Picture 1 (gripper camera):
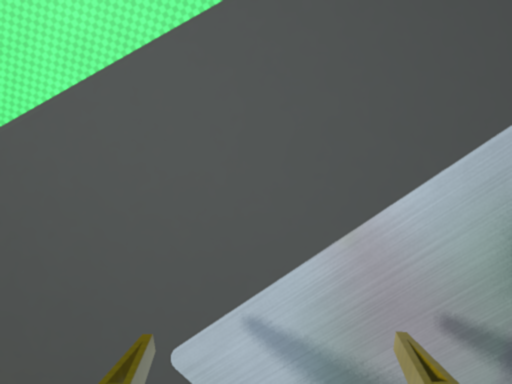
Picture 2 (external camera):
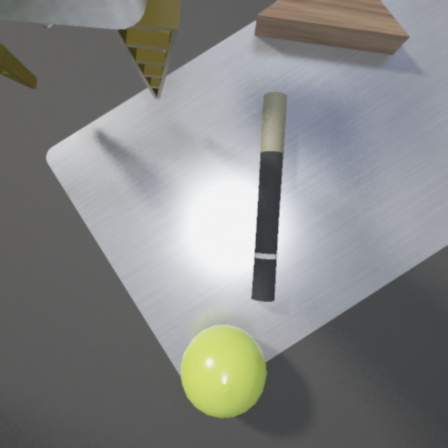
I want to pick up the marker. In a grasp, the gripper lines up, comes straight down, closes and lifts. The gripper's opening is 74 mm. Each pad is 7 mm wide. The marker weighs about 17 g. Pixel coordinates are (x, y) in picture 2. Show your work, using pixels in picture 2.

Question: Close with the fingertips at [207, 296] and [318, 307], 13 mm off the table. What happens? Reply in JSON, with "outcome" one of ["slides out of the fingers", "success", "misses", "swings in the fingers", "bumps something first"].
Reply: Way in: clear.
The fingers overlap it by 3 mm from their tips.
They meet a corner or a slope.
That's too steep for friction to hold.
Answer: {"outcome": "slides out of the fingers"}
